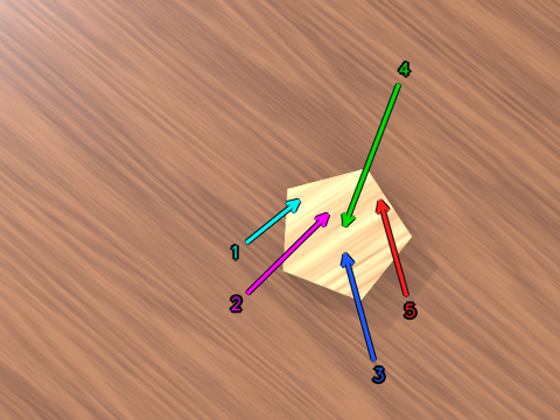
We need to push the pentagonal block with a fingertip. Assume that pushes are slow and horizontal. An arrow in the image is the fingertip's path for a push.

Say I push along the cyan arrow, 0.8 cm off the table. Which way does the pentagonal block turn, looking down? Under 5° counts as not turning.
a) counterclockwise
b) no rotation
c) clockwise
c

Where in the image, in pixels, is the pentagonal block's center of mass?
[340, 233]

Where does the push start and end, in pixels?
From [247, 241] to [297, 201]
